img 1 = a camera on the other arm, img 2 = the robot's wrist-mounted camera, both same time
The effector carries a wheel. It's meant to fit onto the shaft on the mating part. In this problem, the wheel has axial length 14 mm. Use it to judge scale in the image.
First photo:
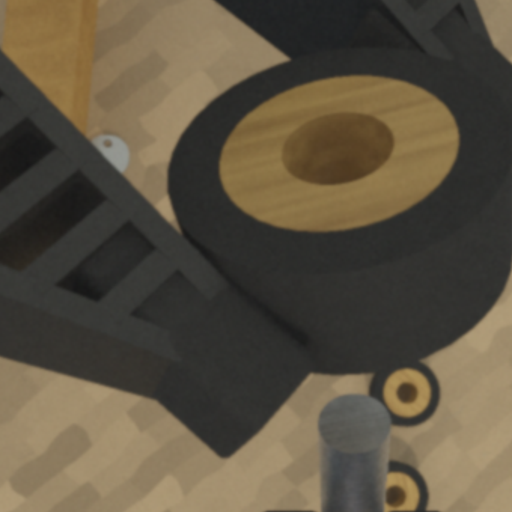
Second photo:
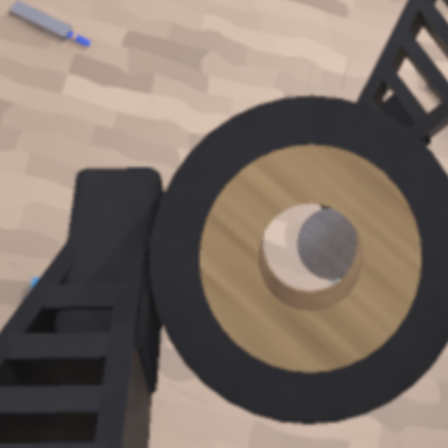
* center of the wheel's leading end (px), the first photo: (357, 257)
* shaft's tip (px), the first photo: (354, 422)
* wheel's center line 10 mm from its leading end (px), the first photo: (343, 180)
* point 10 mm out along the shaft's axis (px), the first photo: (355, 373)
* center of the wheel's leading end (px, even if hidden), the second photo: (310, 242)
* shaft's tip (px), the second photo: (331, 243)
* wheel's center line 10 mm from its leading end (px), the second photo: (310, 252)
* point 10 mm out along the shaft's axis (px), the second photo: (325, 243)
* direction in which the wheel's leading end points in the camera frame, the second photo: [-0.02, 0.14, 0.99]
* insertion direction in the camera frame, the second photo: [0.07, 0.24, 0.97]
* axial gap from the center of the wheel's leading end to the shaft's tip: 29 mm
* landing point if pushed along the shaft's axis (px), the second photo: (331, 243)
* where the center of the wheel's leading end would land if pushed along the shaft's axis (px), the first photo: (354, 422)
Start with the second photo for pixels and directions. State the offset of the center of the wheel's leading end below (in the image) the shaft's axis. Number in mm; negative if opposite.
0
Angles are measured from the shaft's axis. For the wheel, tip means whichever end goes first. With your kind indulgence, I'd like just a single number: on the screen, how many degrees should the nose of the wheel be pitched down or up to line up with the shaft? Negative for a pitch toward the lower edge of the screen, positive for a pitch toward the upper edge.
-6°
